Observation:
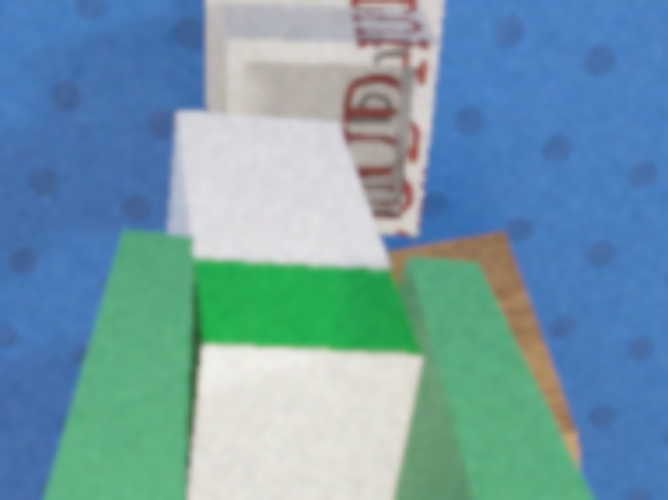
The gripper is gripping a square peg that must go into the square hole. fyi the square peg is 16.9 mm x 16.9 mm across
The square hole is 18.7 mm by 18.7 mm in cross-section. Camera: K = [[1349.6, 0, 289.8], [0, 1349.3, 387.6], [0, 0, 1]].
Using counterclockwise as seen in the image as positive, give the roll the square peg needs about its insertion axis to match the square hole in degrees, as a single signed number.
5

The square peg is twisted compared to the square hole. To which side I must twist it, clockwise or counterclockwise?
Counterclockwise

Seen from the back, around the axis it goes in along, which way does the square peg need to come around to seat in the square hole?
Counterclockwise

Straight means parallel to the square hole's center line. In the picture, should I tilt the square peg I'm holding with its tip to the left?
No

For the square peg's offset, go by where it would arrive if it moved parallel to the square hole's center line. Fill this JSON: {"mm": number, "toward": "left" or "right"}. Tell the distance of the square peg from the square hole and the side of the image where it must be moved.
{"mm": 9, "toward": "right"}

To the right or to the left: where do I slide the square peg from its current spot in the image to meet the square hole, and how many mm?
To the right, 9 mm

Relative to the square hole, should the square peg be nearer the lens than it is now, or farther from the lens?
Nearer

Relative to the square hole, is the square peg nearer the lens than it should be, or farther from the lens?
Farther
